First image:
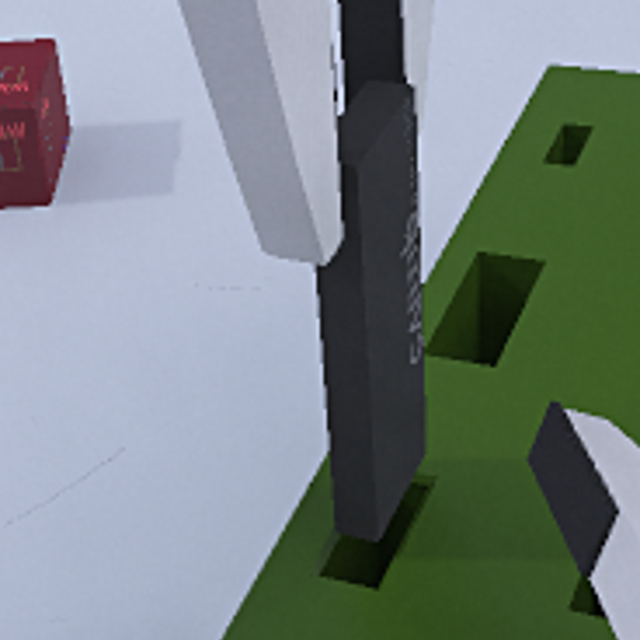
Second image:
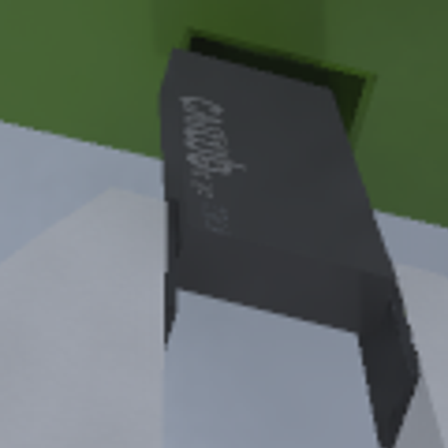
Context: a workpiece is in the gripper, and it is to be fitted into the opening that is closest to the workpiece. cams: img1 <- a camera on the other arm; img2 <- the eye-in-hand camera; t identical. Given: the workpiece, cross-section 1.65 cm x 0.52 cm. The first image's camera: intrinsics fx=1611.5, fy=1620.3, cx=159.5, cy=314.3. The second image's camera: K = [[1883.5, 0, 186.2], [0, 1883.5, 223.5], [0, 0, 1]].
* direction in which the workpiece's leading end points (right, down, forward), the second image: [-0.03, -0.36, 0.93]
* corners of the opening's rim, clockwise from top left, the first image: x=372, y=468, x=428, y=480, x=377, y=584, x=318, y=570
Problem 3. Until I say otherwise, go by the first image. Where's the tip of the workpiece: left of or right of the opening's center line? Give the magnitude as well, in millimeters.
1.1 mm right
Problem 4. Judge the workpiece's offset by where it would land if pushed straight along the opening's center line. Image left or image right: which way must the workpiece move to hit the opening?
Image left
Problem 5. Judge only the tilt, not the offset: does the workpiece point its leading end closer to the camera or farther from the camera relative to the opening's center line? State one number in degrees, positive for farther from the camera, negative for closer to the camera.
1
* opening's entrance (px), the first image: x=375, y=523
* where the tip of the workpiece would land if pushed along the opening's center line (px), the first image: x=383, y=508
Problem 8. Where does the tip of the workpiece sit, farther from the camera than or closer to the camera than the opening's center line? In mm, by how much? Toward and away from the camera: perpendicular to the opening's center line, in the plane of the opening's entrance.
2.7 mm farther
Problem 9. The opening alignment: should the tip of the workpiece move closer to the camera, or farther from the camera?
closer
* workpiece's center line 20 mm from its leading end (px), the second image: x=257, y=157
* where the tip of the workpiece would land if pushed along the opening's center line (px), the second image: x=243, y=84
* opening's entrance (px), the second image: x=271, y=91
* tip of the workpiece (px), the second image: x=244, y=92
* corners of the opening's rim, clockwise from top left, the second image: x=191, y=36, x=367, y=80, x=348, y=144, x=174, y=102
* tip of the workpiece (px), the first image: x=382, y=490
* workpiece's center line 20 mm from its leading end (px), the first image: x=375, y=354
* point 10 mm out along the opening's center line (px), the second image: x=276, y=122
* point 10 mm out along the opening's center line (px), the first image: x=371, y=457
